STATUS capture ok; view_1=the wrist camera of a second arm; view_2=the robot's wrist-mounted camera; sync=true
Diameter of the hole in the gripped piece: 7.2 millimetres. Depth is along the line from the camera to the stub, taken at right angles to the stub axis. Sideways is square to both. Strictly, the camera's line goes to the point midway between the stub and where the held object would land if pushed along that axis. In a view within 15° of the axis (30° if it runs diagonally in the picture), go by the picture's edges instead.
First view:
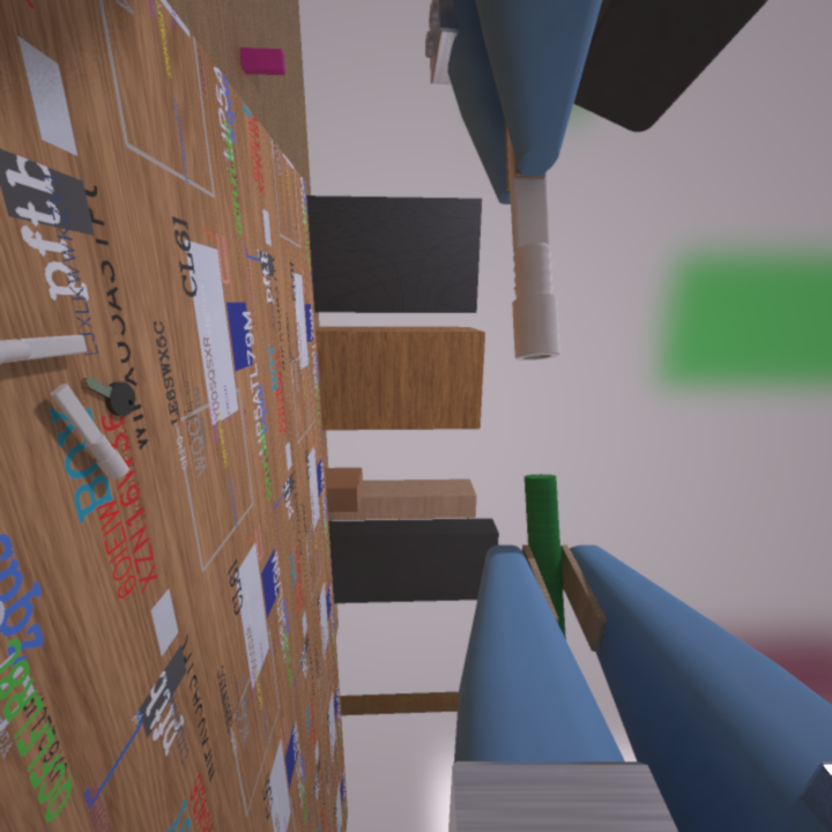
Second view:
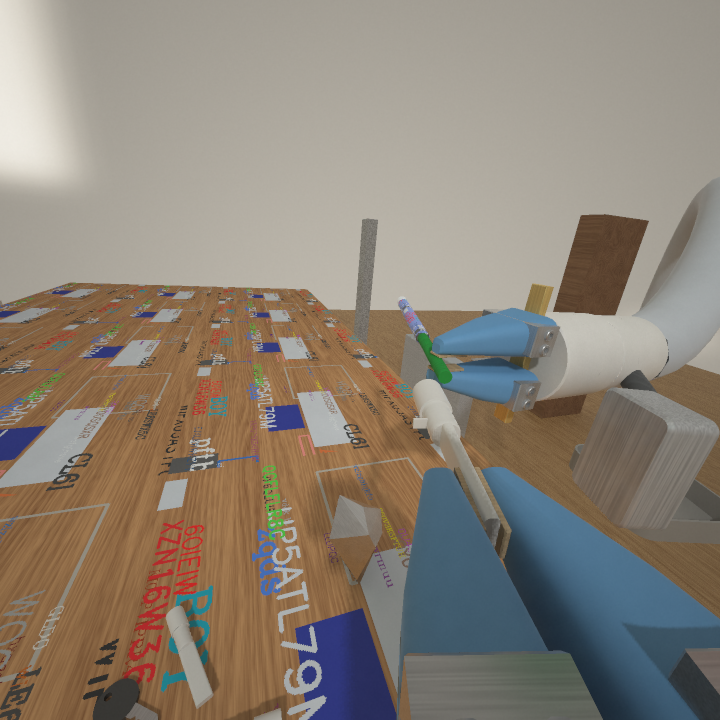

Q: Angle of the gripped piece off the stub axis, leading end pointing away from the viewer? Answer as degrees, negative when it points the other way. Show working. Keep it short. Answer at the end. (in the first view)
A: If it were straight, the gripped piece would be seen about 99° from end-on
It's seen about 98° from end-on
Its back end leans 99 - 98 = 1° toward the viewer, so its leading end points away from the viewer
Final answer: 1

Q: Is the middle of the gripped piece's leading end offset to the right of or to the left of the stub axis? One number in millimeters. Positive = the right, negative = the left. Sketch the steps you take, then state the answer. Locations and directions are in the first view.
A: Leading end at (537, 357), stub at (540, 476)
Gap along the axis ≈ 28.4 mm
Pushed straight on, it lands at (543, 466)
Its miss has a component of 4.1 px to the right
Scale that way ≈ 4.43 px/mm
Offset = 4.1 / 4.43 = 0.9 mm
Final answer: 0.9

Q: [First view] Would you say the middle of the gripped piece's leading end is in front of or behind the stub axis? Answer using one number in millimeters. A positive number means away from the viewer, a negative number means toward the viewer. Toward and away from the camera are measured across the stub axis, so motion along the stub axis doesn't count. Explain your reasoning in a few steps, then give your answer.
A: The first view: leading end at (537, 357), stub at (540, 476)
The second view: leading end at (426, 391), stub at (445, 377)
Let g be the gap along the axis, d the offset away from the first view's camera, and s the offset to the right in the first view
s ≈ 0.9 mm
In the first view it looks 30.6 mm out along the axis: 0.99 g + 0.14 d = 30.6
In the second view it looks 1.5 mm out along the axis: 0.5 g - 0.72 d - 0.48 s = 1.5
Solving: g = 28.5 mm, d = 17.1 mm
Final answer: 17.1

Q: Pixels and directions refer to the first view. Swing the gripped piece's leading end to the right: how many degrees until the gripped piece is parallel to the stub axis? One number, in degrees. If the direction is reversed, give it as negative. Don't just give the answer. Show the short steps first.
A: Leading end at (537, 357)
30 mm back along its center line: (531, 242)
If it were straight, that would be at (530, 243)
The difference has a component of 0.6 px to the right
At about 4.05 px/mm, that's 0.6 / 4.05 = 0.1 mm
Its back end leans asin(0.1 / 30) = 0° that way
Final answer: 0
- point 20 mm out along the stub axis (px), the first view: (534, 384)
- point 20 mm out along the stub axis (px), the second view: (457, 398)
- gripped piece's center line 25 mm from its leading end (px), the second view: (443, 430)
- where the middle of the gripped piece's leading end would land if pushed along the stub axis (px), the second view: (414, 362)
